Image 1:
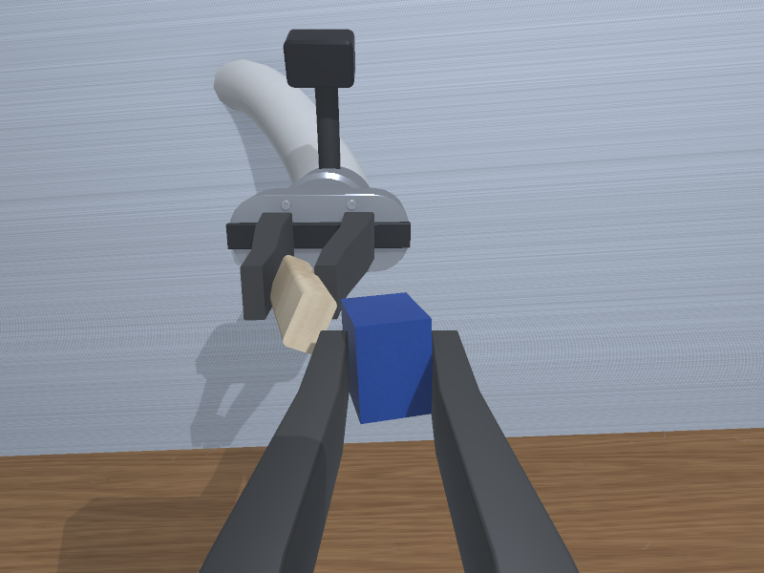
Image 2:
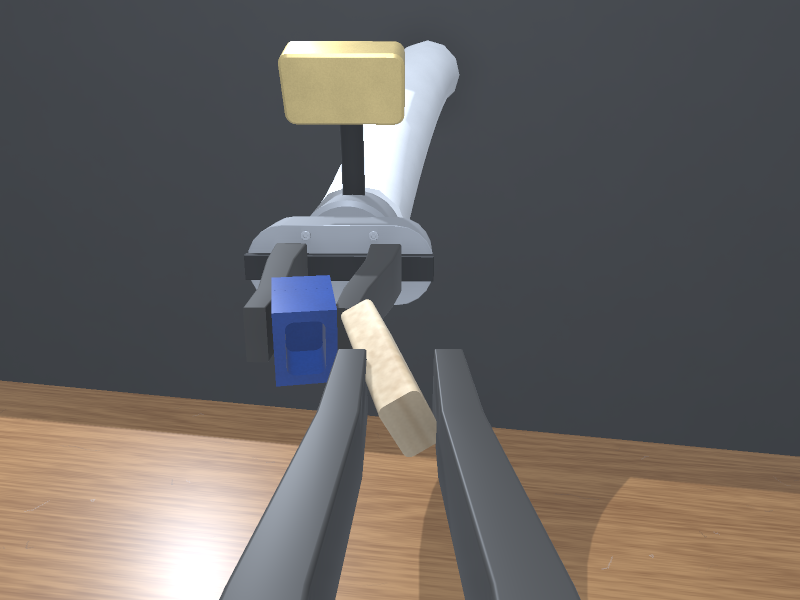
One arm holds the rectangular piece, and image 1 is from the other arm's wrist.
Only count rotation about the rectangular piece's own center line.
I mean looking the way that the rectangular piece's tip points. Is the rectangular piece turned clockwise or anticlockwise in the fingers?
anticlockwise

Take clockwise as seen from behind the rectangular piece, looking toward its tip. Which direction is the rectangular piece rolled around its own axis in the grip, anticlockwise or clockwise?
anticlockwise
